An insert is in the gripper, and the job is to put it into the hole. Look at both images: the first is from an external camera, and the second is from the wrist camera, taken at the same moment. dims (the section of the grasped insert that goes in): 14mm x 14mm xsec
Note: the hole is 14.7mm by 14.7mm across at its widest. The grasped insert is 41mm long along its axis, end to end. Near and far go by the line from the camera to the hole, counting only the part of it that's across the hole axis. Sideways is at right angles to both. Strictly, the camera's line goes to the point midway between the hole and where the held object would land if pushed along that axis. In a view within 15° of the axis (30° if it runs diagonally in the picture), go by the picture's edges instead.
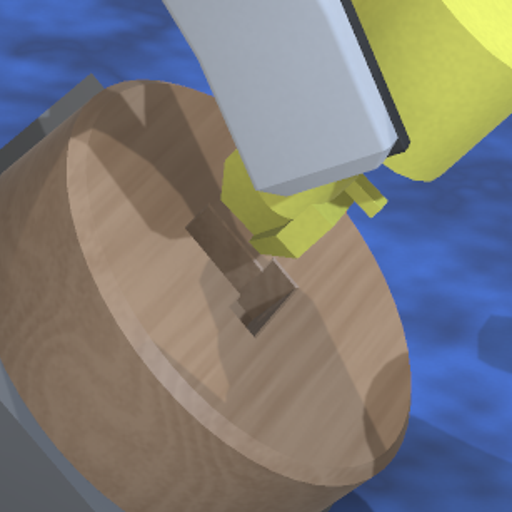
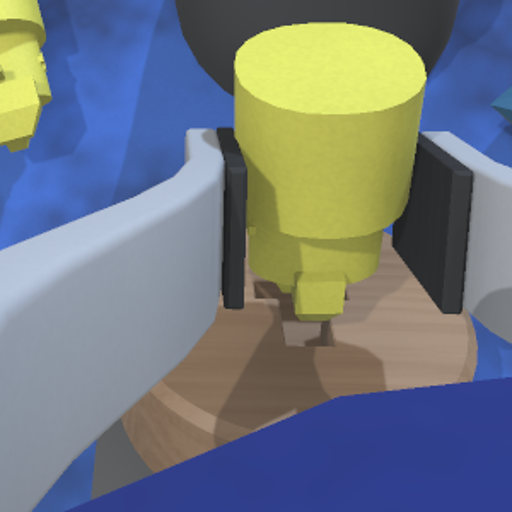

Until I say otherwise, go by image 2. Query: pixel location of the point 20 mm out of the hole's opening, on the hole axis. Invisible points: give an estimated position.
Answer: (316, 207)
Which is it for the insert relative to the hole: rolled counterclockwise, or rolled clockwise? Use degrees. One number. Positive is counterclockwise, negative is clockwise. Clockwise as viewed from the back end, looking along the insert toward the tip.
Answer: 0
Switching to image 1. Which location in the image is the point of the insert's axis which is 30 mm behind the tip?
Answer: (421, 60)
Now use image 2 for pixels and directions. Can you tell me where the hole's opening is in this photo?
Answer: (304, 311)
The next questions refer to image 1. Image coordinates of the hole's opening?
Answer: (237, 264)
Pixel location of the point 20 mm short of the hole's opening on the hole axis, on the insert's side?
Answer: (354, 175)
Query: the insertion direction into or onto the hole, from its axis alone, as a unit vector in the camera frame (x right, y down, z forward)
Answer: [-0.68, 0.49, 0.55]
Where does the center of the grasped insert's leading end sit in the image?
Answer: (248, 218)
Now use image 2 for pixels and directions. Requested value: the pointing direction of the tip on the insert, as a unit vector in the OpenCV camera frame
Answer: [0.07, 0.83, 0.55]
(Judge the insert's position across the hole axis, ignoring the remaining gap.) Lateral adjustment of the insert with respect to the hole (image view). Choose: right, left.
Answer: Left
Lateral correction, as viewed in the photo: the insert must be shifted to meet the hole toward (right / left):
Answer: Left
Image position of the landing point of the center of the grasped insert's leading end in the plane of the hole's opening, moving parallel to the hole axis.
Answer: (307, 327)
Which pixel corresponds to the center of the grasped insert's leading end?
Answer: (310, 301)
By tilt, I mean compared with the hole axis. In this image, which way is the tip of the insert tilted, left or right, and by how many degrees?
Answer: Right, 2 degrees
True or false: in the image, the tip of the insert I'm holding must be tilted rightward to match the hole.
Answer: False
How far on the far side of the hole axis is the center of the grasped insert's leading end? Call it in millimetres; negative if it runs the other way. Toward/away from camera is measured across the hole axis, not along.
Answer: -3.5
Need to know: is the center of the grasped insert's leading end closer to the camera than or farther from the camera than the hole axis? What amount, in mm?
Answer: Closer, 3.5 mm
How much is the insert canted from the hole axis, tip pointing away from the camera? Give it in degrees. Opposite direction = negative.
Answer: 5
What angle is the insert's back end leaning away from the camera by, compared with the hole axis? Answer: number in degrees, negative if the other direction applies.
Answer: -5
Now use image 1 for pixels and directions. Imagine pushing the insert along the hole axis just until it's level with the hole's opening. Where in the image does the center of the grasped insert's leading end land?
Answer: (218, 241)
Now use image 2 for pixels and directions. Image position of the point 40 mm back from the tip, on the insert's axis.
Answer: (326, 73)
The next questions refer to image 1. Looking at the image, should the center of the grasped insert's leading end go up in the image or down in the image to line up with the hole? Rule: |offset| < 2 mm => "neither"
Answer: Down
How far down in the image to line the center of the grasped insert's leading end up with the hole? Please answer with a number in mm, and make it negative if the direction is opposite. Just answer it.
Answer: 3.5
